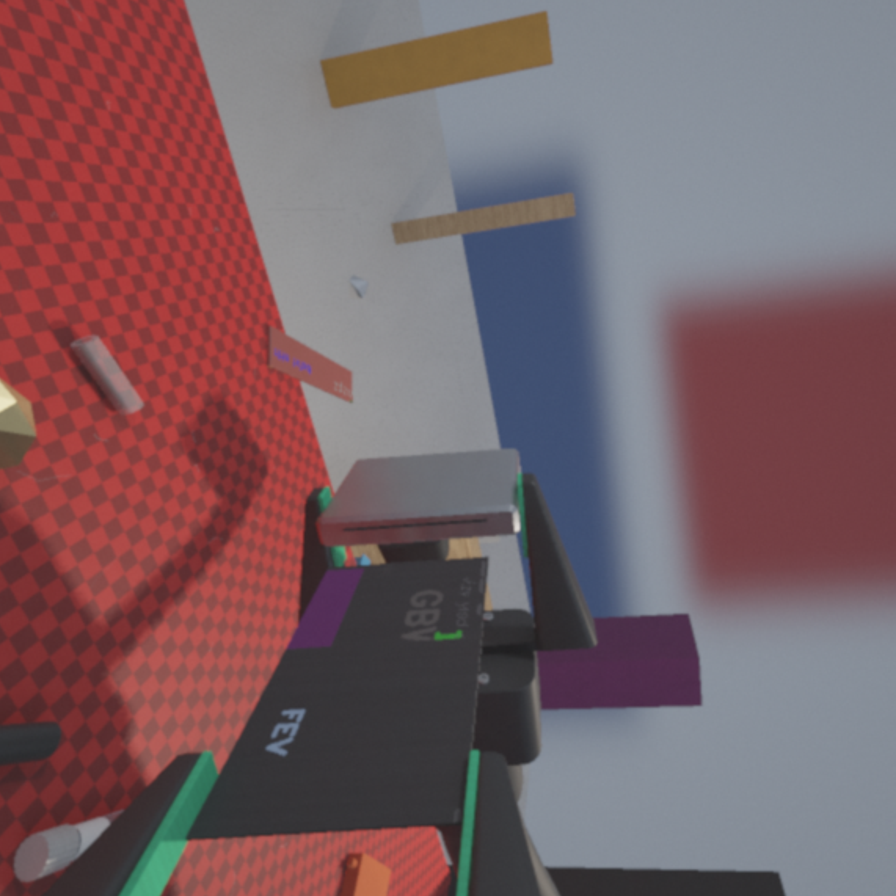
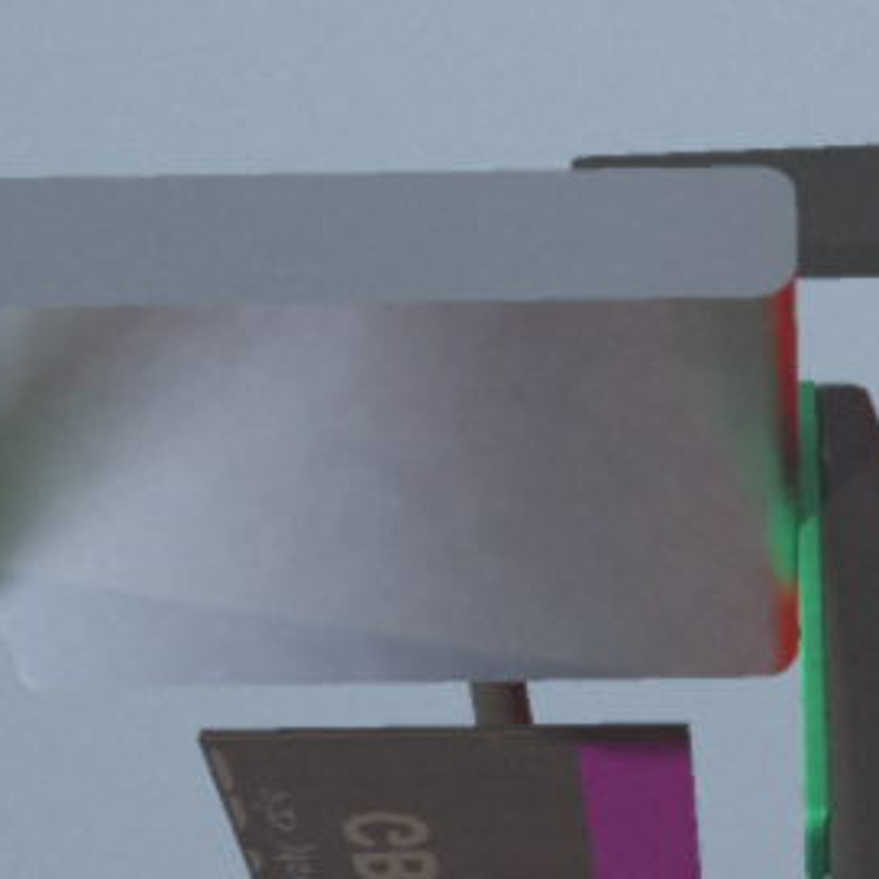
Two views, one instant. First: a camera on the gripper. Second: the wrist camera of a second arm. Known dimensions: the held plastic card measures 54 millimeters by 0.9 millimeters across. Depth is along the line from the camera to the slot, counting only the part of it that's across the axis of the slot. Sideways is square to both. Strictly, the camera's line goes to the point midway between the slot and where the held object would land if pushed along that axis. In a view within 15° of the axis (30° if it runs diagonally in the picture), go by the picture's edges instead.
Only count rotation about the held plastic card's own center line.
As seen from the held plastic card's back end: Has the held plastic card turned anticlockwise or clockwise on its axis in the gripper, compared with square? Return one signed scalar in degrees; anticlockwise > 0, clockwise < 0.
+5

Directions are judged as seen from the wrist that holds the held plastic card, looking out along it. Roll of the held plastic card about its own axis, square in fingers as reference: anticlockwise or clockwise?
Anticlockwise

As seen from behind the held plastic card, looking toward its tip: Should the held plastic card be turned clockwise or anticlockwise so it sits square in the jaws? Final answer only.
Clockwise
